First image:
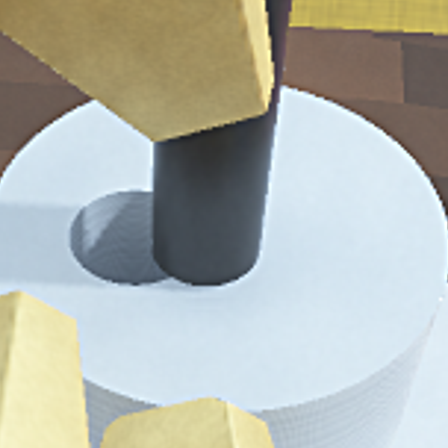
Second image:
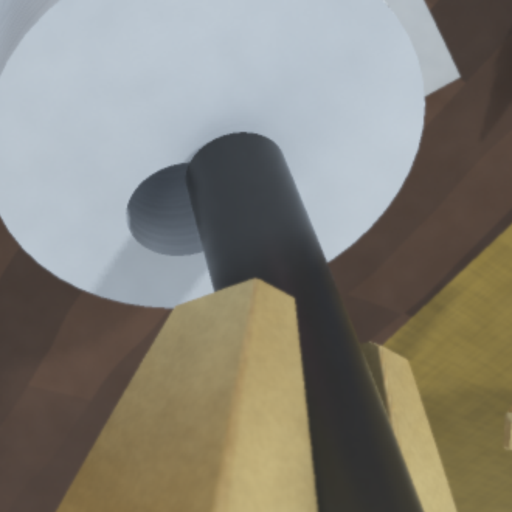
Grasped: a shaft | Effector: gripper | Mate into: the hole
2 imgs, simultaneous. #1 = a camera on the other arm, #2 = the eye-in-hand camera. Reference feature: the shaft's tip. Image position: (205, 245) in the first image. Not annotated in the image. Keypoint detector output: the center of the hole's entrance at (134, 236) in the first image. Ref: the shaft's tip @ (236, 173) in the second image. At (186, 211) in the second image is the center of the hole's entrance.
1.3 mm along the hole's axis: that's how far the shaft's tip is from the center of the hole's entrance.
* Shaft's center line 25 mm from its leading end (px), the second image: (270, 278)
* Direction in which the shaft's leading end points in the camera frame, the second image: [-0.24, -0.78, 0.58]
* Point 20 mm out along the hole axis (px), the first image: (136, 138)
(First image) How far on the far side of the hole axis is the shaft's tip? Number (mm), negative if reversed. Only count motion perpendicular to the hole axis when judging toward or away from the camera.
-2.7
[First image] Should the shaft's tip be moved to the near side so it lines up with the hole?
No
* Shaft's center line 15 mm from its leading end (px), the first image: (210, 173)
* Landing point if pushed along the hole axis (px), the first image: (204, 251)
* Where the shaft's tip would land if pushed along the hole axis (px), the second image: (234, 169)
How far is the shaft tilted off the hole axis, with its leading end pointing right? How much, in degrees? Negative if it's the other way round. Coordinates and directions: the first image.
1
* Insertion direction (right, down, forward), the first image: [0.03, 0.57, 0.82]
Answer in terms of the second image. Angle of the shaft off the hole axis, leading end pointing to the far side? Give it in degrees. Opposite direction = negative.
-1
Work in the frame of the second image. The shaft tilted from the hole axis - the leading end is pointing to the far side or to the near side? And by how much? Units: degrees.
1 degree to the near side
